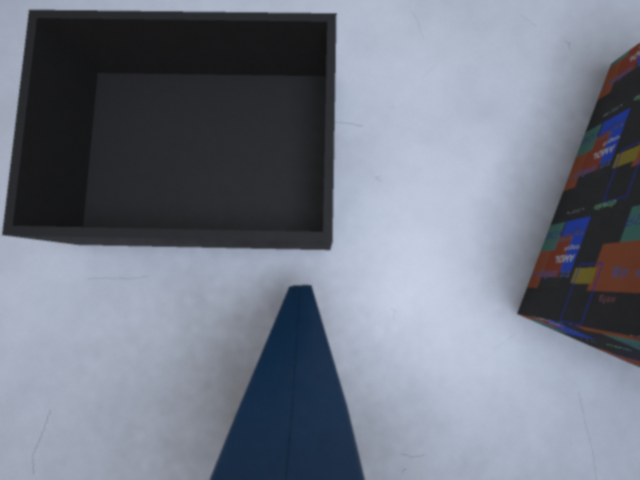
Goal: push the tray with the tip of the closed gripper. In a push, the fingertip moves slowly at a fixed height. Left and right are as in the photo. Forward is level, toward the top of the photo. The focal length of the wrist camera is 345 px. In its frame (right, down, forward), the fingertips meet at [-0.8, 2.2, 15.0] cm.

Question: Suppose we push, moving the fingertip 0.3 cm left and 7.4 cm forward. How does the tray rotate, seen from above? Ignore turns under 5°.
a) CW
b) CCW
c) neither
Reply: b

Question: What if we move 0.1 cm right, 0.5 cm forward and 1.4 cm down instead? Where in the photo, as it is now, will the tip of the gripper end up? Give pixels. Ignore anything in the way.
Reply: [304, 279]

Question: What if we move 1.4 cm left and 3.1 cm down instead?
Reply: [278, 288]

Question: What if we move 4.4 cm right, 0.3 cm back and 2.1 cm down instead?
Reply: [393, 295]

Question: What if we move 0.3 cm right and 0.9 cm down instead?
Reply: [309, 290]
